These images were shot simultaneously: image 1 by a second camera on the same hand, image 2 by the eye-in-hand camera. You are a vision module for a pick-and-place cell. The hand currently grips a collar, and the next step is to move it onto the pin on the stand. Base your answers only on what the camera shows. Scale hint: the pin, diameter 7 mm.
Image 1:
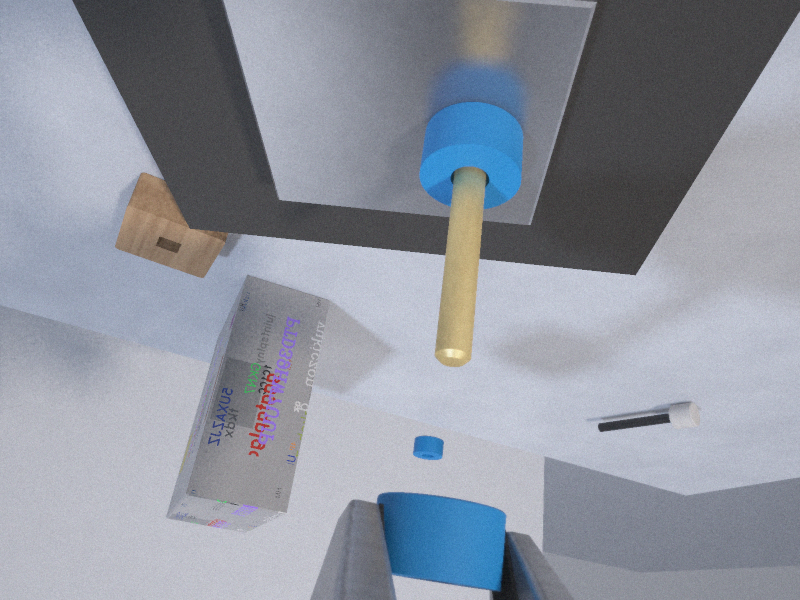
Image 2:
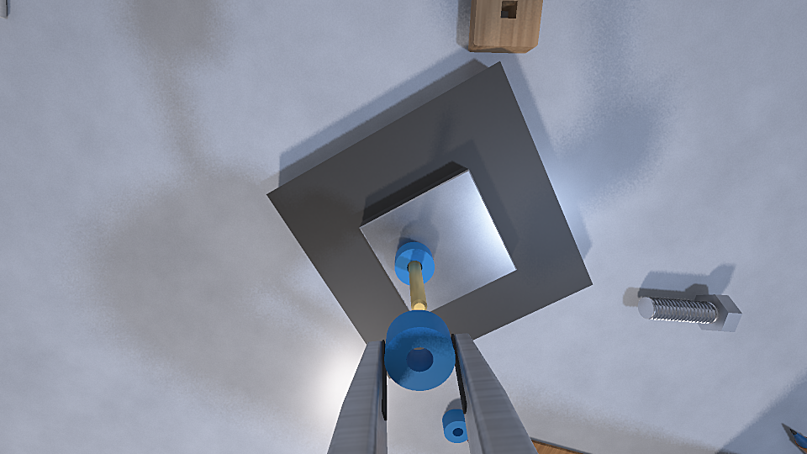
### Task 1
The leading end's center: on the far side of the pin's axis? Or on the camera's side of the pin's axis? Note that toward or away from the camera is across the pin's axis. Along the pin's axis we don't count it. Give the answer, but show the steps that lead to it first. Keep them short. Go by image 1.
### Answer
Image 1: leading end at (441, 504), pin at (452, 362)
Image 2: leading end at (418, 338), pin at (419, 308)
Let g be the gap along the axis, d the offset away from image 1's camera, and s the offset to the right in image 1
s ≈ 0.5 mm
In image 1 it looks 24.9 mm out along the axis: 0.92 g + 0.39 d = 24.9
In image 2 it looks 10.5 mm out along the axis: 0.5 g - 0.79 d + 0.34 s = 10.5
Solving: g = 25.7 mm, d = 3.2 mm
Final answer: far side
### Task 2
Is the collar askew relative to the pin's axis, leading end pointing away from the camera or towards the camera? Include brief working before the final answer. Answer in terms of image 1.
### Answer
If it were straight, the collar would be seen about 79° from end-on
It's seen about 83° from end-on
Its rear end leans 83 - 79 = 4° away from the camera, so its leading end points towards the camera
Final answer: towards
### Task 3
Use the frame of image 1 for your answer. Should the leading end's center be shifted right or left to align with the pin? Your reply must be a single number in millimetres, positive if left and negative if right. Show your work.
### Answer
Leading end at (441, 504), pin at (452, 362)
Gap along the axis ≈ 25.7 mm
Pushed straight on, it lands at (454, 369)
Its miss has a component of 2.5 px right
Scale that way ≈ 5.23 px/mm
Offset = 2.5 / 5.23 = 0.5 mm
Final answer: 0.5
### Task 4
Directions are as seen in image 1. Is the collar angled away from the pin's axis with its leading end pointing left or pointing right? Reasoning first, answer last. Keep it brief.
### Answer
Leading end at (441, 504)
10 mm back along its center line: (434, 566)
If it were straight, that would be at (435, 566)
The difference has a component of 1.6 px left
At about 5.97 px/mm, that's 1.6 / 5.97 = 0.3 mm
Its rear end leans asin(0.3 / 10) = 2° that way, so its leading end points right
Final answer: right
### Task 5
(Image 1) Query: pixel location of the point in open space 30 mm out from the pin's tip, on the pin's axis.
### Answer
(436, 526)
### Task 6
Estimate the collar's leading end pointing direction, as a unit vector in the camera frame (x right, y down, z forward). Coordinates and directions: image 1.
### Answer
[0.15, -0.90, 0.41]
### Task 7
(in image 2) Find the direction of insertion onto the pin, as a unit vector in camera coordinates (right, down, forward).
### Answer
[-0.01, -0.27, 0.96]
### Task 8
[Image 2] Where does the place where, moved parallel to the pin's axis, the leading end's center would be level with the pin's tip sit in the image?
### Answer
(414, 302)
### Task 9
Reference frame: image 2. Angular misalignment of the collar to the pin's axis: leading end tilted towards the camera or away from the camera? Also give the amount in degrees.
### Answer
4 degrees away
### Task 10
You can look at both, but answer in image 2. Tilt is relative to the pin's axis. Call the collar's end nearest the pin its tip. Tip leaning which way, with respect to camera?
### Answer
Away from the camera.
